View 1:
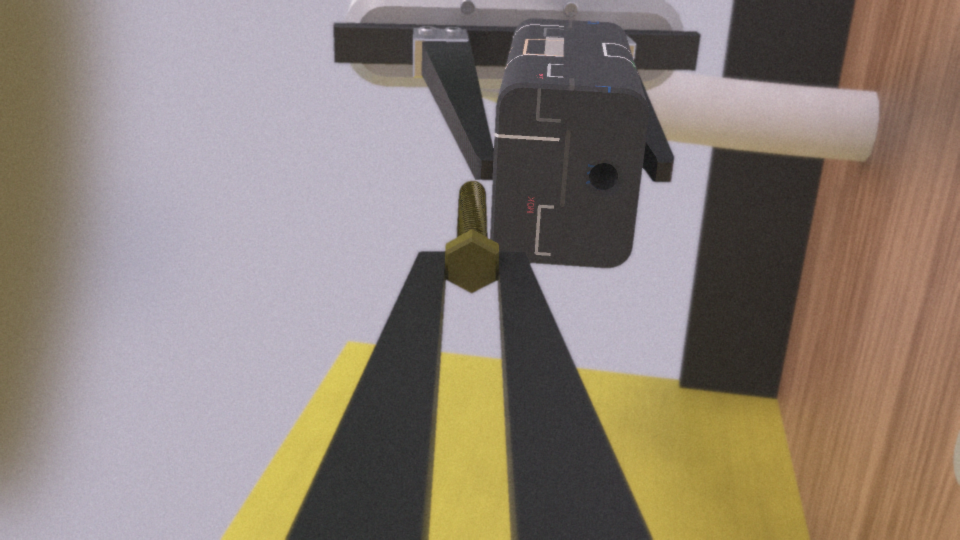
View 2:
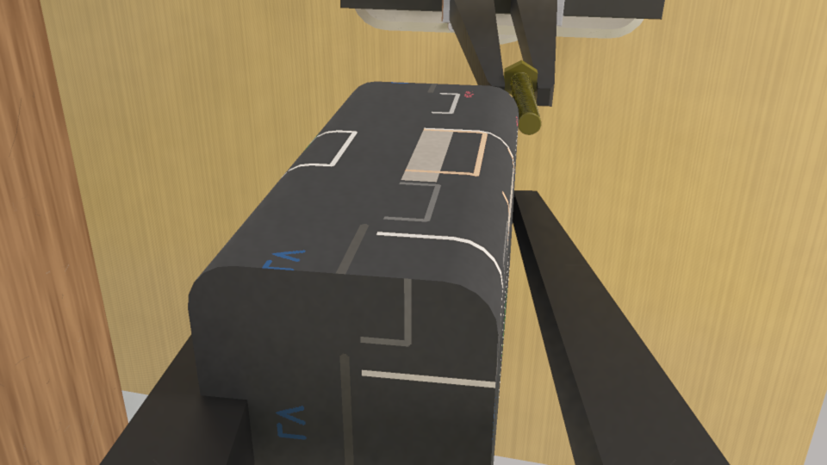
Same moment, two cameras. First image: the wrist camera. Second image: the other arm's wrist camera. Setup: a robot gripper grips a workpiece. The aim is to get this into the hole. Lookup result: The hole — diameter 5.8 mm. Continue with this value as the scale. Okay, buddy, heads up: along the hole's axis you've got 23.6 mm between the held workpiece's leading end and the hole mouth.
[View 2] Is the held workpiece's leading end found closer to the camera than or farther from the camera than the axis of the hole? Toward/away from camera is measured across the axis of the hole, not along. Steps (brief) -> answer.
View 2: tip at (529, 124), hole at (391, 179)
View 1: tip at (472, 192), hole at (603, 178)
Let g be the gap along the axis, d the offset away from view 2's camera, and s the offset to the right in view 2
s ≈ 23.0 mm
In view 2 it looks 22.4 mm out along the axis: 0.41 g - 0.9 d + 0.18 s = 22.4
In view 1 it looks -0.3 mm out along the axis: 0.35 g + 0.94 d + 0.02 s = -0.3
Solving: g = 23.5 mm, d = -9.6 mm
Final answer: closer

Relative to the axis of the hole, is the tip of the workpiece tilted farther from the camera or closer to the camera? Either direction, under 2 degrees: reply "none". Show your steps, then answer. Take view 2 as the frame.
Tip at (529, 124)
30 mm back along its center line: (520, 81)
If it were straight, that would be at (531, 86)
The difference has a component of 2.7 px closer to the camera
At about 4.13 px/mm, that's 2.7 / 4.13 = 0.7 mm
Its back end leans asin(0.7 / 30) = 1° that way, so its tip points farther from the camera
Final answer: none

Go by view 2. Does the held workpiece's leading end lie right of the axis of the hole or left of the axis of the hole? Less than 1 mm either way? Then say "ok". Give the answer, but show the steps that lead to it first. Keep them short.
Tip at (529, 124), hole at (391, 179)
Gap along the axis ≈ 23.6 mm
Pushed straight in, it lands at (527, 164)
Its miss has a component of 127.1 px right
Scale that way ≈ 5.53 px/mm
Offset = 127.1 / 5.53 = 23.0 mm
Final answer: right

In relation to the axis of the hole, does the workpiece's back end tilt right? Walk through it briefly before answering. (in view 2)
Tip at (529, 124)
30 mm back along its center line: (520, 81)
If it were straight, that would be at (531, 86)
The difference has a component of 12.2 px left
At about 4.18 px/mm, that's 12.2 / 4.18 = 2.9 mm
Its back end leans asin(2.9 / 30) = 6° that way, so its tip points right
Final answer: no

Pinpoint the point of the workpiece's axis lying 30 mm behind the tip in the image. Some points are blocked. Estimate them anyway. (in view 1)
(471, 258)

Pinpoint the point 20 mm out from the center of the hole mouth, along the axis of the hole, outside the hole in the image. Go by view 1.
(607, 216)

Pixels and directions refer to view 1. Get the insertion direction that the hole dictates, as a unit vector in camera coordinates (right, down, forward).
[0.08, -0.43, 0.90]

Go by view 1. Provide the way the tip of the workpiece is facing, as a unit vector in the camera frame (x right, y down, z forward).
[-0.01, -0.39, 0.92]

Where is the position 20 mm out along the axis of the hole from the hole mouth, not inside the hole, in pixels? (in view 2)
(408, 143)

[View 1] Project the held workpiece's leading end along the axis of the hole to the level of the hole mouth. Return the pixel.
(483, 150)
